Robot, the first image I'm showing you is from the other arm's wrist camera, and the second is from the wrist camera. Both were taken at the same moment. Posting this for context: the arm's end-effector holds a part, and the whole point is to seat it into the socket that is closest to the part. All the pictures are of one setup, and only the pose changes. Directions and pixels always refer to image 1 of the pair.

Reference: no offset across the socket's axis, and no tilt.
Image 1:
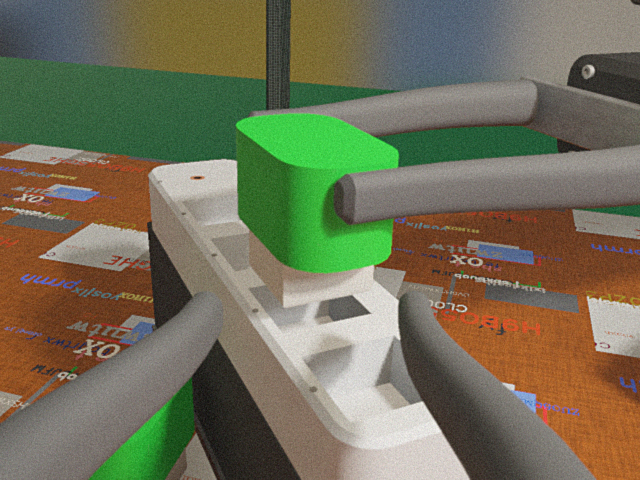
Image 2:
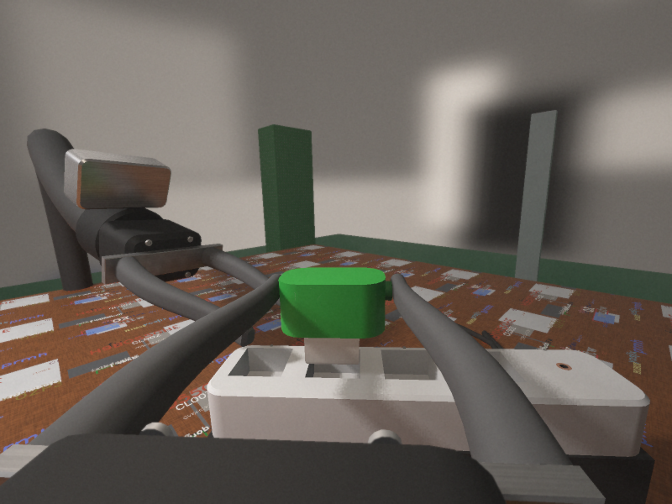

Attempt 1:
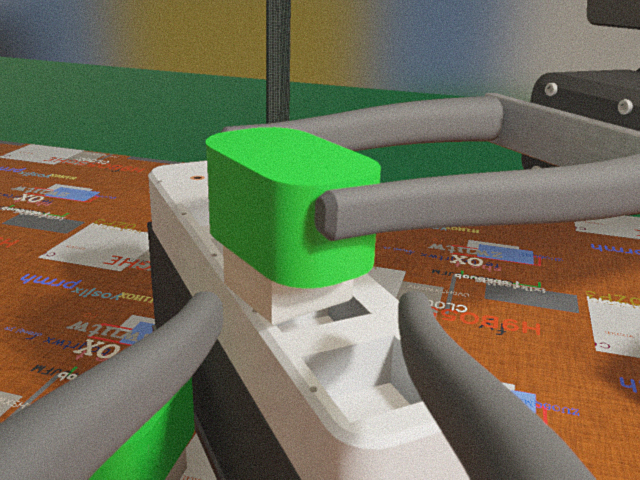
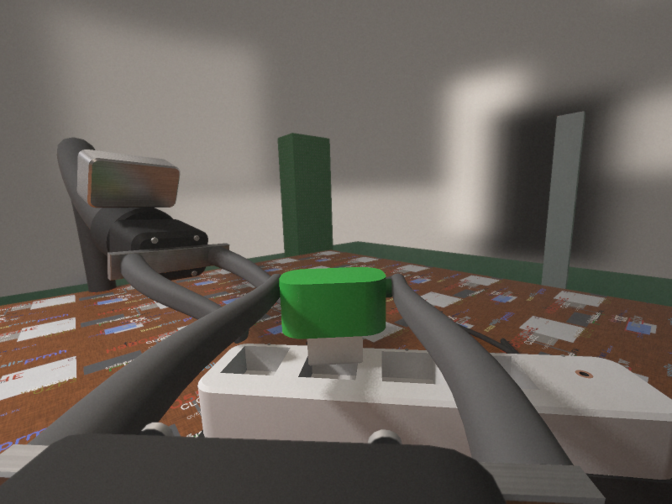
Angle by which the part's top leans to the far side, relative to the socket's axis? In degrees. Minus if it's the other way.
0
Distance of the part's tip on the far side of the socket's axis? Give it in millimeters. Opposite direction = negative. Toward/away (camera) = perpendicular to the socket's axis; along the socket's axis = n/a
-1.5
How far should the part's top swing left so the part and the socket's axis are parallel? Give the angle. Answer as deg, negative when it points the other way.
0
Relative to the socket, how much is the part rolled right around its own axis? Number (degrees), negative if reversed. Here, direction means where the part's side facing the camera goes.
10
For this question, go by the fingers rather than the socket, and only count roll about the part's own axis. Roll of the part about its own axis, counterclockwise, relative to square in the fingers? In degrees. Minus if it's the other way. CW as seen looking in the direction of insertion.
6
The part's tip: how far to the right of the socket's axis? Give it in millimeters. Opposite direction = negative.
-6.7
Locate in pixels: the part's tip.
(287,293)
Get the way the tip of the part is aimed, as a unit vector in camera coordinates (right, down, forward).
[-0.03, 0.91, 0.40]

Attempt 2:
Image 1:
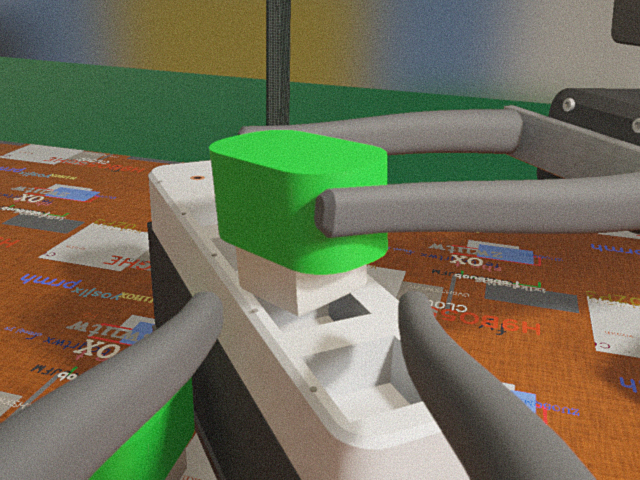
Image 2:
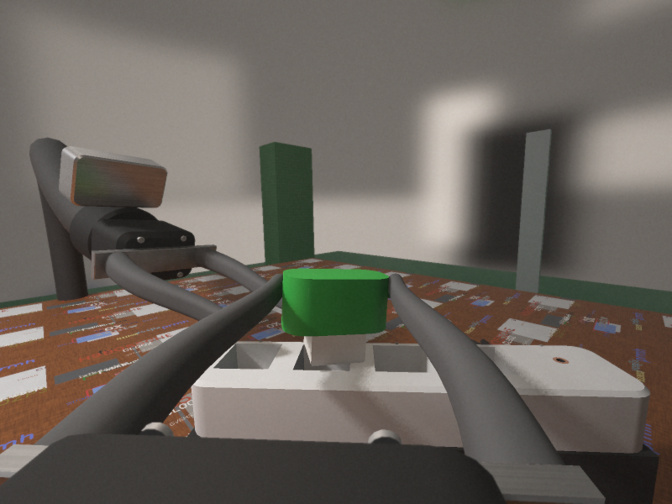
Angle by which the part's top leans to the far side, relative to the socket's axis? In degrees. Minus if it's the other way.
2
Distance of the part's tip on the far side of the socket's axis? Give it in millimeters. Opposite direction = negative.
4.3
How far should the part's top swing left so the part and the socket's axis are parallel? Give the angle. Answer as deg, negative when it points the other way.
-4
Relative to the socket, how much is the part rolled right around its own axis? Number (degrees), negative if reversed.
18
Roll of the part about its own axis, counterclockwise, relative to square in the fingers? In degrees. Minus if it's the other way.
18
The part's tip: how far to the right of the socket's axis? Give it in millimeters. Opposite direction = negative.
-1.8
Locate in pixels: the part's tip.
(303,287)
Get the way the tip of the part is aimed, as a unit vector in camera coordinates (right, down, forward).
[0.05, 0.93, 0.37]
